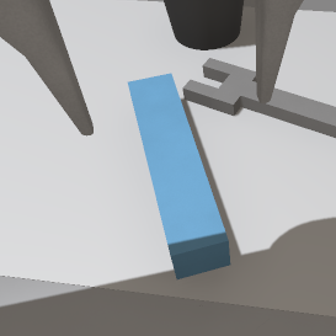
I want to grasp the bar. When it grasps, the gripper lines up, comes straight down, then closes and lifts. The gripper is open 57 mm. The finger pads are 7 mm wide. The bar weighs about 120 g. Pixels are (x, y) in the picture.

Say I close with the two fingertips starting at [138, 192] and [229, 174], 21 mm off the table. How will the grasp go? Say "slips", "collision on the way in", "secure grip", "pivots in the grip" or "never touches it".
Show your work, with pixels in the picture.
Way in: clear.
The fingers overlap it by 6 mm from their tips.
Width at the pads: 32 mm
Once gripped, the pads press on it about 5° from head-on.
Weight: about 120 g
Center of mass: [173, 164], 25 mm horizontally from the middle of where it's gripped
The pads can hold that.
Answer: secure grip
